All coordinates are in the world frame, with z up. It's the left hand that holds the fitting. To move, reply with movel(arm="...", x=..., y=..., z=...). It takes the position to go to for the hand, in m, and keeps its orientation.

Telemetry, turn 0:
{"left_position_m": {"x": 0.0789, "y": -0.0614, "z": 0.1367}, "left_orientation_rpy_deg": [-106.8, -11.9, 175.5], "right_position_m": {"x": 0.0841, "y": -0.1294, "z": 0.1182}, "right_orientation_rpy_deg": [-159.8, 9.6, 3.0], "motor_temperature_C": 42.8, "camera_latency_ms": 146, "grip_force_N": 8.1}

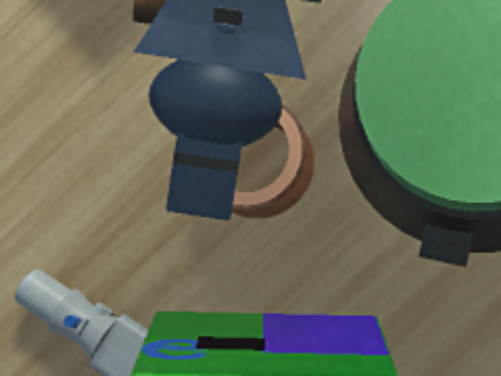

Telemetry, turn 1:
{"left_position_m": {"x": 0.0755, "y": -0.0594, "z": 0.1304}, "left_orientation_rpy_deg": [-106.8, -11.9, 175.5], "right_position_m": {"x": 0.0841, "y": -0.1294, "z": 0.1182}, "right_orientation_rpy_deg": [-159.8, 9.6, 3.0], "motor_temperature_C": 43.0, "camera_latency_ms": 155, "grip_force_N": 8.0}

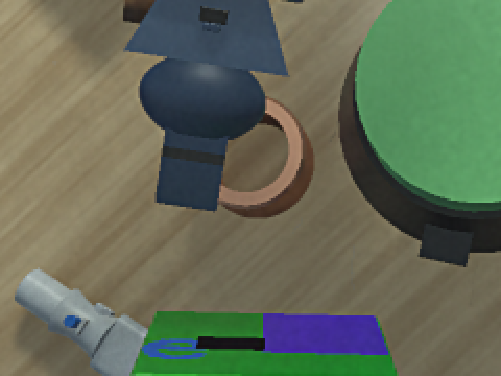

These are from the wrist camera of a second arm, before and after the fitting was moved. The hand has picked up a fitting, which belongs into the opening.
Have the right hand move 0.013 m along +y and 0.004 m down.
movel(arm="right", x=0.0841, y=-0.1164, z=0.1142)
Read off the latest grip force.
8.0 N
